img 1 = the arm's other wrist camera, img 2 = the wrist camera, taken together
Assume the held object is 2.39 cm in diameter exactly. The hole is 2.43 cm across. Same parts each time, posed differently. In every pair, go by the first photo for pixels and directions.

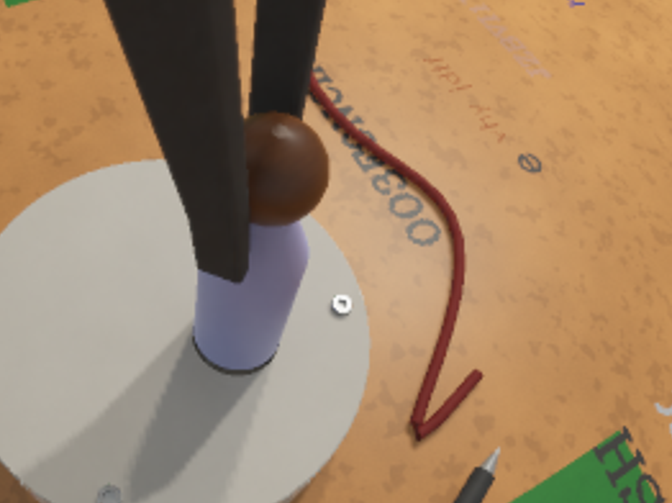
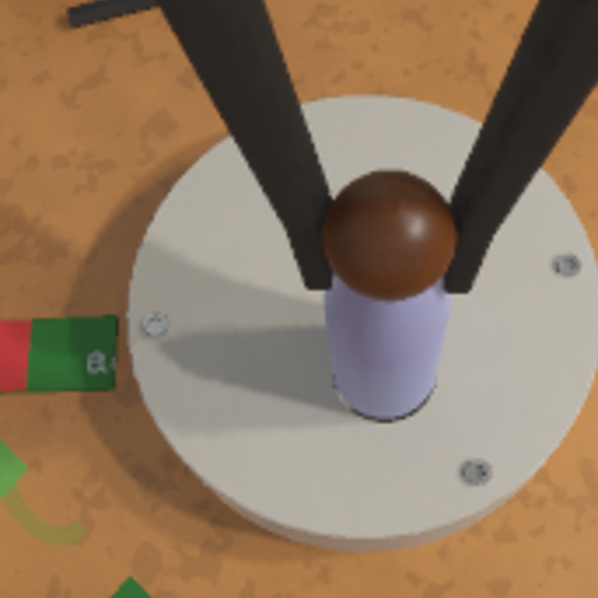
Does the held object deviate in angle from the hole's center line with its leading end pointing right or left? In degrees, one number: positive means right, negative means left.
0

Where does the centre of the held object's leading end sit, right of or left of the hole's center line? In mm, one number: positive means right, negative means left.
0.0

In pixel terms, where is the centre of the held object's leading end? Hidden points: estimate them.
(237, 329)

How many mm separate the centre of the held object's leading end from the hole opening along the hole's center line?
3.0 mm

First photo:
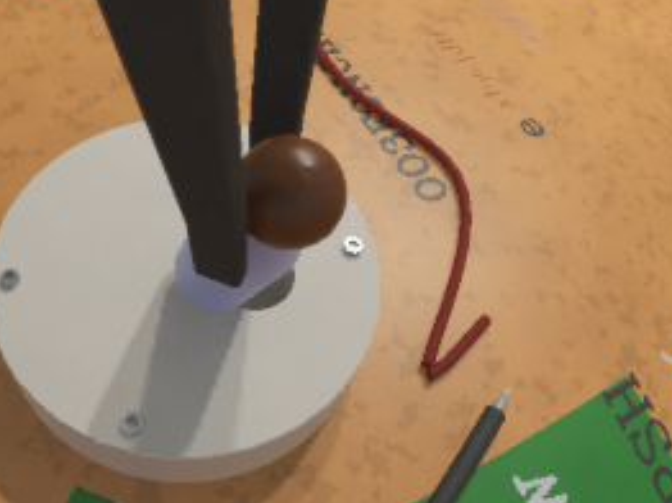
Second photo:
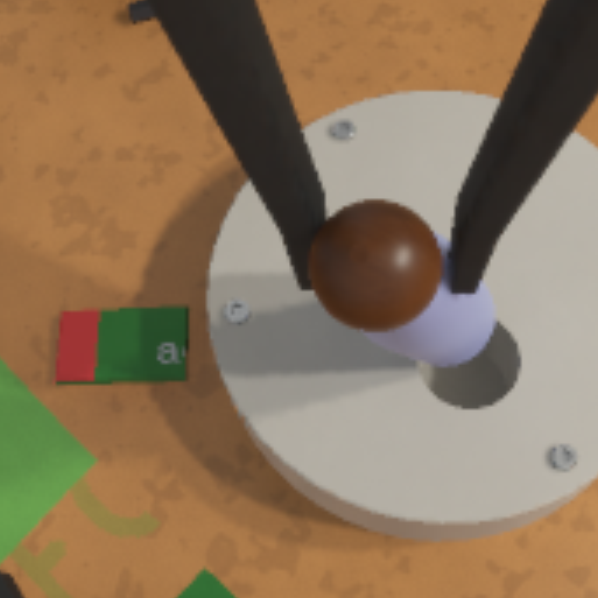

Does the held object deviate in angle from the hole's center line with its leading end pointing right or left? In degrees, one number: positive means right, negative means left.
-11

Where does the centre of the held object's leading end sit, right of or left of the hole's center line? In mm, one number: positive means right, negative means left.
-10.4

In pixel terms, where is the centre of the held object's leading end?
(216, 269)

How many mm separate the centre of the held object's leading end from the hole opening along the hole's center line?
4.9 mm

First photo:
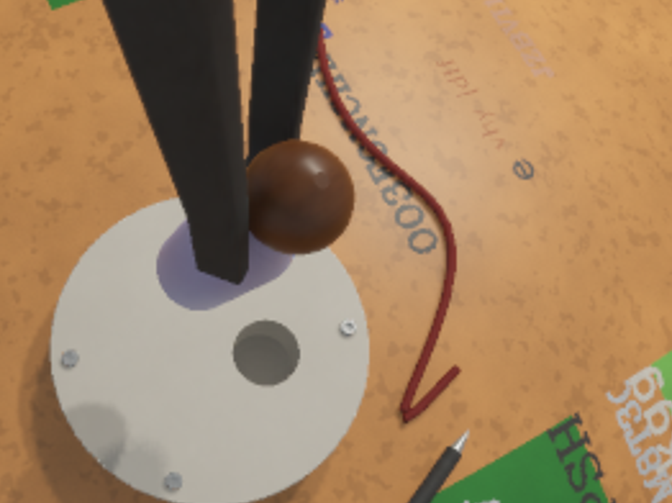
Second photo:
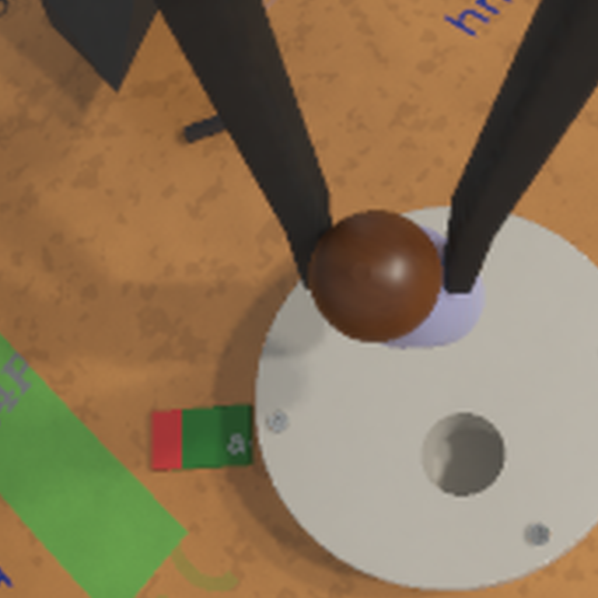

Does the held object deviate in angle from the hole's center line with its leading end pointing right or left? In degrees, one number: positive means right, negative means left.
-15

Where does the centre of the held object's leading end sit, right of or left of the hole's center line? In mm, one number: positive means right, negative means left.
-25.3

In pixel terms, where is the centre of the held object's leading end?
(197, 268)

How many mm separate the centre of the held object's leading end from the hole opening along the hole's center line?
Unclear at this size: roughly 38 to 64 mm. A closer look would settle it.
